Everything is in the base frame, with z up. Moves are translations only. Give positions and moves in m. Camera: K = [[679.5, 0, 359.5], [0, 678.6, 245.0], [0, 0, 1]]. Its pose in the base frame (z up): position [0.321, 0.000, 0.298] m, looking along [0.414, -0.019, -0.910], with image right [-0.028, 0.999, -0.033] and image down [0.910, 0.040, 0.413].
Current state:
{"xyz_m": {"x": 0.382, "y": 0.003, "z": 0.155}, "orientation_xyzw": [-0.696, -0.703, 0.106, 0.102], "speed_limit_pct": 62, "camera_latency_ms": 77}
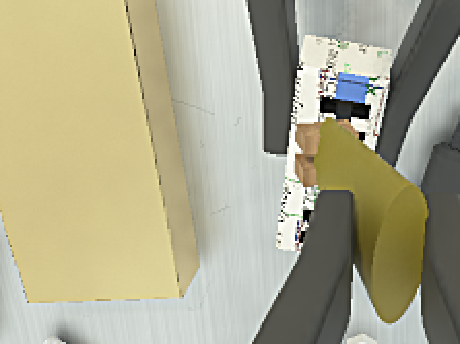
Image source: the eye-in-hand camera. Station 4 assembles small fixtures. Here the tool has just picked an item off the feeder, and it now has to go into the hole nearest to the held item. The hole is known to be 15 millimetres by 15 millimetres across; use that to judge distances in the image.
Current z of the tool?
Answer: 0.155
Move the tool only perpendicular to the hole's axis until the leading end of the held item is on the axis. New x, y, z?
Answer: {"x": 0.383, "y": 0.009, "z": 0.155}
